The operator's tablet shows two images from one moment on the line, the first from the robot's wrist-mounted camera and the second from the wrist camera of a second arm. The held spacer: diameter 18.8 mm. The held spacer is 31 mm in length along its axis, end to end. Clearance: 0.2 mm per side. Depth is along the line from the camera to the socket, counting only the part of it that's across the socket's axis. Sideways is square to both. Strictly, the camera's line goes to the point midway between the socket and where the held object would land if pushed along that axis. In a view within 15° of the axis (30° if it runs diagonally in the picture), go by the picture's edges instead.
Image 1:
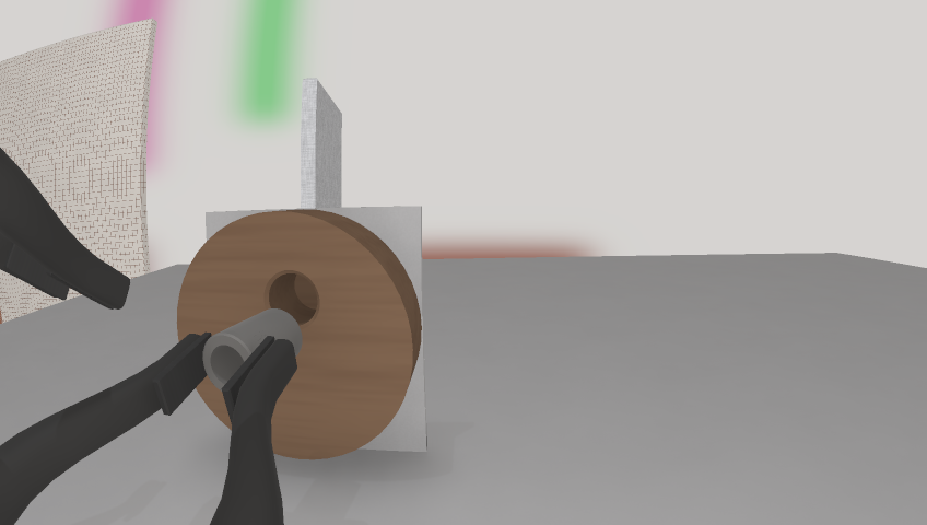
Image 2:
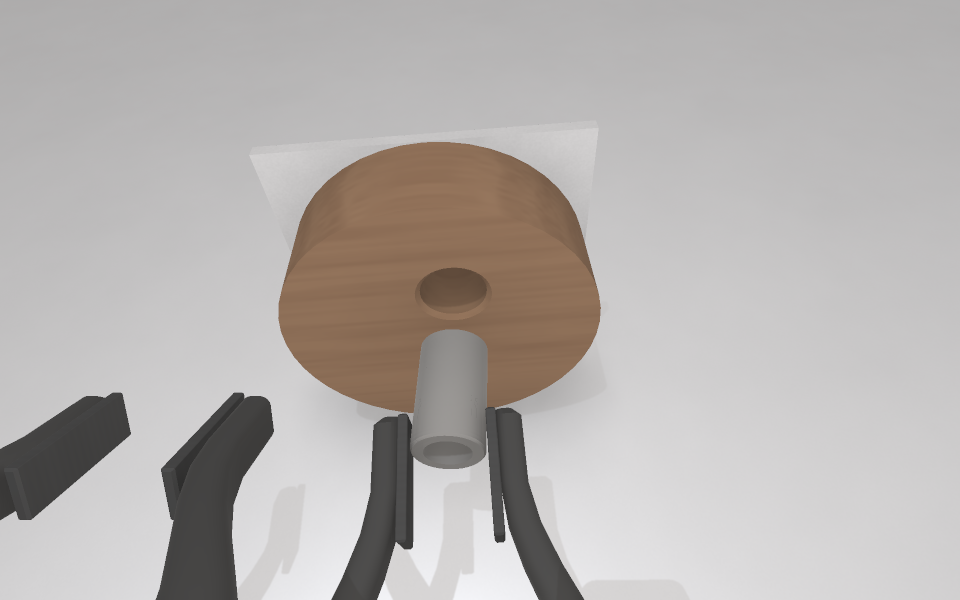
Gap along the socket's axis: 12.5 mm
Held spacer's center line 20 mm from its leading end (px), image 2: [450, 412]
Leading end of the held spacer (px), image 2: [454, 350]
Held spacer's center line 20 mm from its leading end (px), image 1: [247, 353]
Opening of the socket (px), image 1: [291, 300]
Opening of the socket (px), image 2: [453, 295]
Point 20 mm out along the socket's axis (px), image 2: [455, 351]
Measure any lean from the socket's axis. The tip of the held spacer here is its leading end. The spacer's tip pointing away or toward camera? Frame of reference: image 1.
toward
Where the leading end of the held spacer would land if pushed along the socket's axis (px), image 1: [291, 325]
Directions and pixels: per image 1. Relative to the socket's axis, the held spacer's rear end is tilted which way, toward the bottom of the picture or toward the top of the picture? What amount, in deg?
2° up
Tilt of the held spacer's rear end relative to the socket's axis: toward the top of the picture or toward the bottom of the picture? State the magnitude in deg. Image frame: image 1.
2° up
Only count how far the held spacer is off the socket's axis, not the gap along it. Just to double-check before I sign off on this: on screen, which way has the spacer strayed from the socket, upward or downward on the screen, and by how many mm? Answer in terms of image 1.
Downward, 7.6 mm
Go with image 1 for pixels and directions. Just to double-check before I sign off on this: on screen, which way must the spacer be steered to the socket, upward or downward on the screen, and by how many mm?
Upward, 7.6 mm
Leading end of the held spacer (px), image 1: [277, 335]
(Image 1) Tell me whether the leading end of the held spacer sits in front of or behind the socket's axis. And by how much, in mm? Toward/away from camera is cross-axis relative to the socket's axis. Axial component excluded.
5.5 mm behind
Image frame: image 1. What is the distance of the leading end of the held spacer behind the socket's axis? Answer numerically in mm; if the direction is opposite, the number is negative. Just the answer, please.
5.5
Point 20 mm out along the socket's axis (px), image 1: [268, 313]
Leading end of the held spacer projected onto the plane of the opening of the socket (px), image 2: [453, 316]
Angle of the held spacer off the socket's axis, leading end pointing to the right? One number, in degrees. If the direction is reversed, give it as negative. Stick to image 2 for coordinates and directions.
4
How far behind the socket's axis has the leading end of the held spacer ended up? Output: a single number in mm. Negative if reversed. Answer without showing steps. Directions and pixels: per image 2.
9.4
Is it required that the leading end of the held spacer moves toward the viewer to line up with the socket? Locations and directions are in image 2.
Yes
